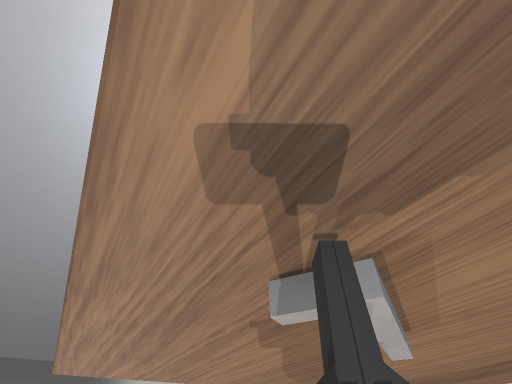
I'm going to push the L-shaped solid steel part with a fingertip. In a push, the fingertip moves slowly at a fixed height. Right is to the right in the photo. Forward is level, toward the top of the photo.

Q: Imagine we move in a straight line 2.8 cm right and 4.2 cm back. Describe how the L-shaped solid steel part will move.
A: It slides along with almost no turn.
